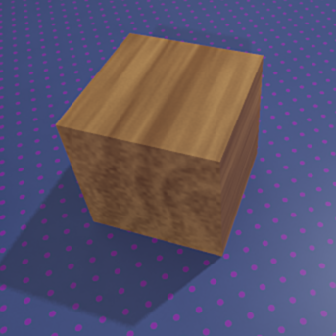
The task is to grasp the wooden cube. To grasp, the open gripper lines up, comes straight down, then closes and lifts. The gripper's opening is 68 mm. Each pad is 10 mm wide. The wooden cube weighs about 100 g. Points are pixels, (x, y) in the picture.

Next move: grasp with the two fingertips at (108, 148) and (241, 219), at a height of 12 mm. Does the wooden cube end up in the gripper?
Yes.
